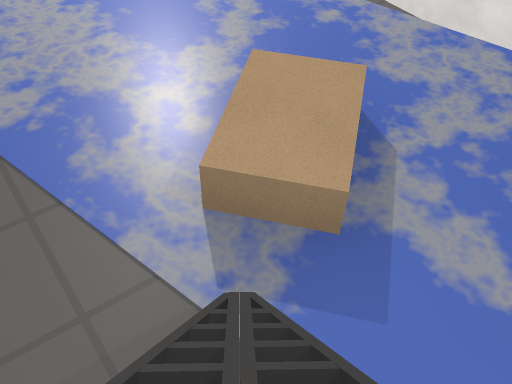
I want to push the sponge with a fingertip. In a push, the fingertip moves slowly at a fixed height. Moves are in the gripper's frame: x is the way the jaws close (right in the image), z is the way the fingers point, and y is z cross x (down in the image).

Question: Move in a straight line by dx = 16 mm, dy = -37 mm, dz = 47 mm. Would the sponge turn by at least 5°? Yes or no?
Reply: No

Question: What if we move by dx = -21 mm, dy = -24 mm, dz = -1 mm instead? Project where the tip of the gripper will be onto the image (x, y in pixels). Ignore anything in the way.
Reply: [172, 239]

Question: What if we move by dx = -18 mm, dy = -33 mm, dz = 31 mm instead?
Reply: [191, 195]

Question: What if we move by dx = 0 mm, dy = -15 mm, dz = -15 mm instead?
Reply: [239, 277]

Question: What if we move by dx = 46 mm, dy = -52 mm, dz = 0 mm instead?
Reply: [382, 150]
